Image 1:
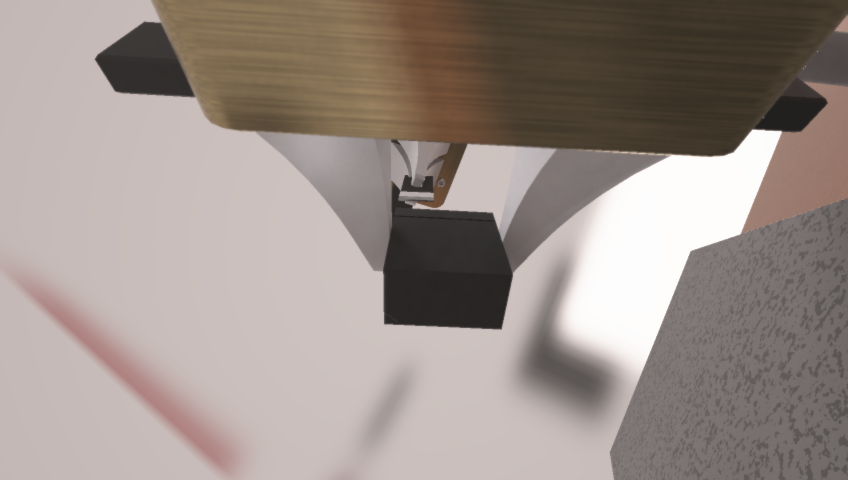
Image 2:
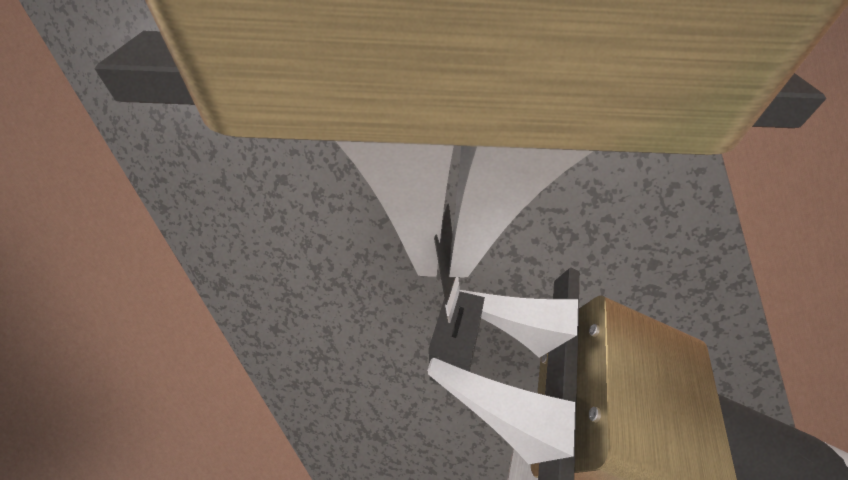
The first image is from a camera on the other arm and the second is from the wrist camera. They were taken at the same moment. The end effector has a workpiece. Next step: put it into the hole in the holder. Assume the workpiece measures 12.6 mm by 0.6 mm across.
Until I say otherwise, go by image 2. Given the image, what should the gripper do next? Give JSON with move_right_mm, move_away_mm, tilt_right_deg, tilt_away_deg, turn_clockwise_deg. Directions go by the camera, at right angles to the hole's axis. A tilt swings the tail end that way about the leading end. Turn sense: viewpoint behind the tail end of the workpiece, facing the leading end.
{"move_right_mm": 1.8, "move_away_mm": 8.5, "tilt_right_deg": 7, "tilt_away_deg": -1, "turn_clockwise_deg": -1}

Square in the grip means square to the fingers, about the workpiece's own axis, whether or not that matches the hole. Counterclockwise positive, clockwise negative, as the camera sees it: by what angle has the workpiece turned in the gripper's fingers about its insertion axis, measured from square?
-16°

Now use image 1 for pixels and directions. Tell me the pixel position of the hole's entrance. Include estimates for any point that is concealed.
x=442, y=234

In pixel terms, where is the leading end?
x=416, y=200

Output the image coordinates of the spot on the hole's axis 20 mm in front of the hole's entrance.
x=440, y=206

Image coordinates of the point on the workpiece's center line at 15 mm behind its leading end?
x=417, y=189

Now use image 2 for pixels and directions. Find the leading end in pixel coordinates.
x=454, y=306

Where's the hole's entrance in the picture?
x=458, y=321

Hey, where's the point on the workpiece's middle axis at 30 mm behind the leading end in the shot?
x=445, y=242

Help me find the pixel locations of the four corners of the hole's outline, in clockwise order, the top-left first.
x=459, y=306, x=464, y=307, x=456, y=337, x=451, y=336

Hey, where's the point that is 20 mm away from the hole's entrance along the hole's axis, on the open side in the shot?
x=460, y=292

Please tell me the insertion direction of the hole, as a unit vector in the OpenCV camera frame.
[0.01, 0.66, 0.75]

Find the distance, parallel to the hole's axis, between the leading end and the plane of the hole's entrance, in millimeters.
24 mm

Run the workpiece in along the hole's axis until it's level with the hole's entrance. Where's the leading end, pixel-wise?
x=451, y=341

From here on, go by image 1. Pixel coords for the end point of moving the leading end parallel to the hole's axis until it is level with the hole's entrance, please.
x=412, y=234

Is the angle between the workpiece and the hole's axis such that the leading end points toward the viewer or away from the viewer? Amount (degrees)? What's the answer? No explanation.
Toward, 7 degrees
